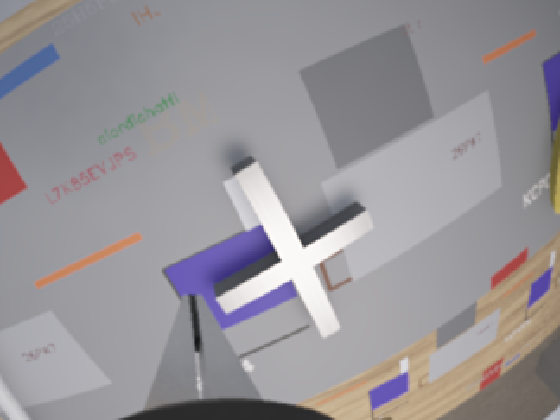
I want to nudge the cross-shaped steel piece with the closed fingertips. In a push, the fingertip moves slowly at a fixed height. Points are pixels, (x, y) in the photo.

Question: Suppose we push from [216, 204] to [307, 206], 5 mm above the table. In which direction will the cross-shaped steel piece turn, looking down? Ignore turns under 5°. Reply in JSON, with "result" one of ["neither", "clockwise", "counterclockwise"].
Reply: {"result": "clockwise"}
